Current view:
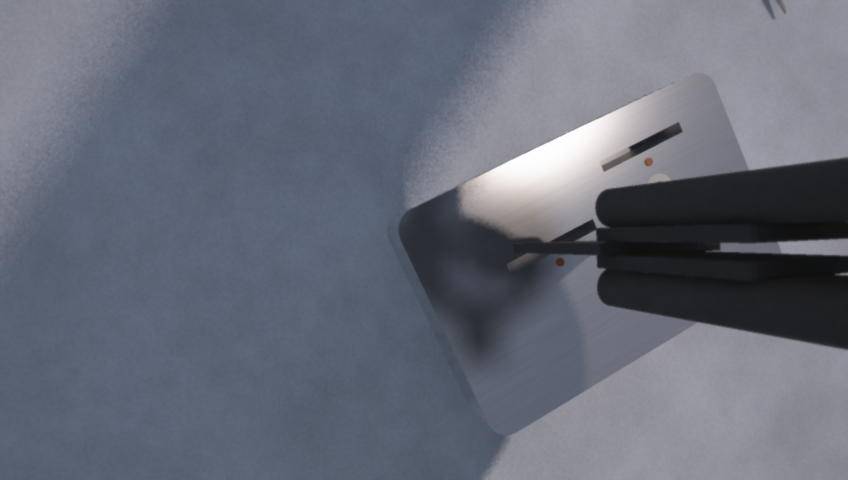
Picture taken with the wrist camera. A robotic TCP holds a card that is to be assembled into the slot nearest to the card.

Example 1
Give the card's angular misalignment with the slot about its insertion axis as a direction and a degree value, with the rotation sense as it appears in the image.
clockwise 24 deg
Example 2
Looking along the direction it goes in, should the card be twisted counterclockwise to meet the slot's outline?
Yes.
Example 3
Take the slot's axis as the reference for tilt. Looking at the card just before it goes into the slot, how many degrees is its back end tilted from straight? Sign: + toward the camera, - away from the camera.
-2°
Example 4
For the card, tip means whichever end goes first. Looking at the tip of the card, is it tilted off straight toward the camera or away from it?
Toward
